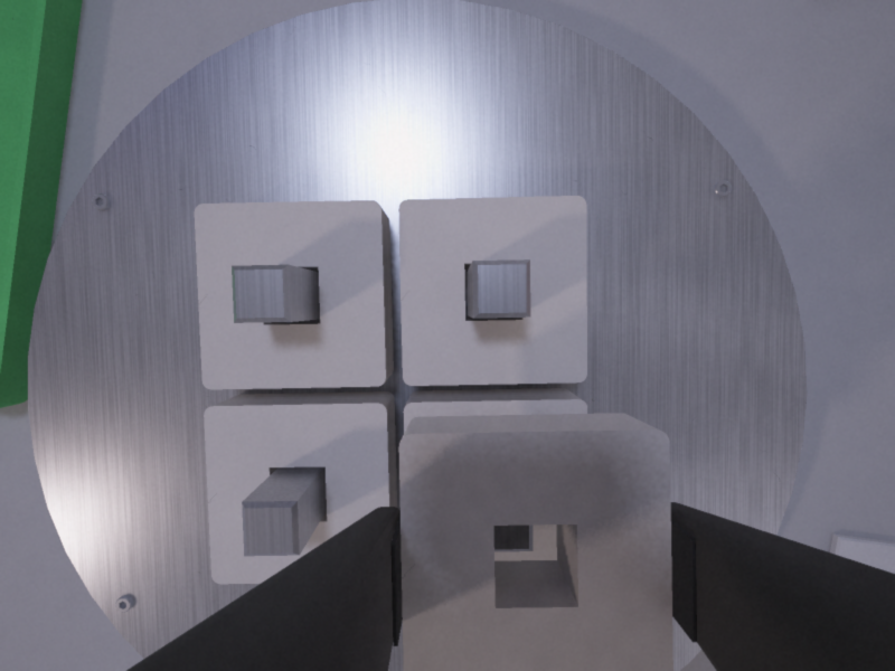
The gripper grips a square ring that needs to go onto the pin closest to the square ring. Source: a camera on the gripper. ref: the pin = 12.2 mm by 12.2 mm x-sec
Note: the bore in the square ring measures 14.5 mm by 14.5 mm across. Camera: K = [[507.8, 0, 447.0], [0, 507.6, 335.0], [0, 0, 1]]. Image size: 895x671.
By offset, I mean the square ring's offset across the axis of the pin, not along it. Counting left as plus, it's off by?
-3.4 mm
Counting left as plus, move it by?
3.4 mm
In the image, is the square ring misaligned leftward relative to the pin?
No
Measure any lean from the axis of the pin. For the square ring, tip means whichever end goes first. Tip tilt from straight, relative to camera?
3° away from the camera.
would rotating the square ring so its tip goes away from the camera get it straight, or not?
no
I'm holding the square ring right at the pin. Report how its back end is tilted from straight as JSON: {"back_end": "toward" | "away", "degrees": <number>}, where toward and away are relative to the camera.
{"back_end": "toward", "degrees": 3}
